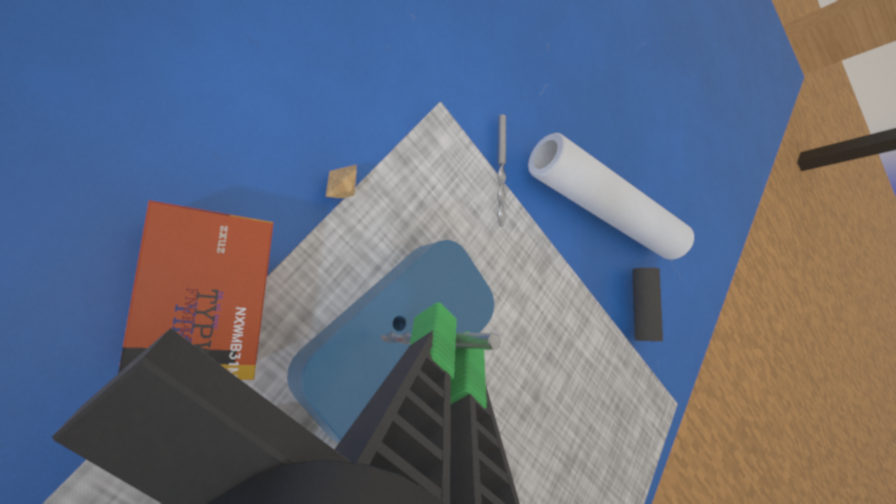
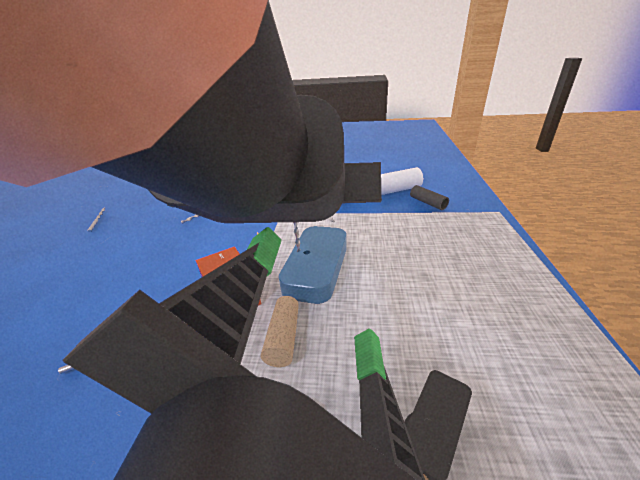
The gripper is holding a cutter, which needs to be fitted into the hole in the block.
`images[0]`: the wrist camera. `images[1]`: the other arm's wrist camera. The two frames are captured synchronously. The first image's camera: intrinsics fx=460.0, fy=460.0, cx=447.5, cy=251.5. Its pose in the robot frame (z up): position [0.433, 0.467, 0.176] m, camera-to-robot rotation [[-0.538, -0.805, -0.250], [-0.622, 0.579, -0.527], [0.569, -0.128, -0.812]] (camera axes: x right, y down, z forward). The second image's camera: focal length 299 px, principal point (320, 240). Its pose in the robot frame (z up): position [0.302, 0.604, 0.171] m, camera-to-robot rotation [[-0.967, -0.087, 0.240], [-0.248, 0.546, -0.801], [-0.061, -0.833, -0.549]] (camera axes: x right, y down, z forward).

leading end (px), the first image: (385, 336)
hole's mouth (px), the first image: (399, 323)
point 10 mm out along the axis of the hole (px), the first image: (412, 323)
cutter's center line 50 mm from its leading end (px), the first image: (470, 340)
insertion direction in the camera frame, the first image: [-0.57, 0.13, 0.81]
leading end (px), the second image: (298, 251)
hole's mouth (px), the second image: (306, 252)
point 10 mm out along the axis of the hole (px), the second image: (305, 242)
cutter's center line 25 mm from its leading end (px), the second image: (295, 225)
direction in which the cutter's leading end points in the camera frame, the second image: [0.06, 0.83, 0.55]
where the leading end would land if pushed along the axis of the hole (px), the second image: (299, 259)
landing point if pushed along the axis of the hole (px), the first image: (375, 336)

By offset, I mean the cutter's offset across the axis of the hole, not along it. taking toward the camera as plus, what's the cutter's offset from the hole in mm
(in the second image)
+9.0 mm

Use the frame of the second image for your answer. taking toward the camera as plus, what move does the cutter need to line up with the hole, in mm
-9.0 mm

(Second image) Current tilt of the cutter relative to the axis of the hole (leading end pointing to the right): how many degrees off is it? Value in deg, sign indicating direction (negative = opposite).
0

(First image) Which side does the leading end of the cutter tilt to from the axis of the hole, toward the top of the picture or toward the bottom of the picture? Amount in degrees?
0°
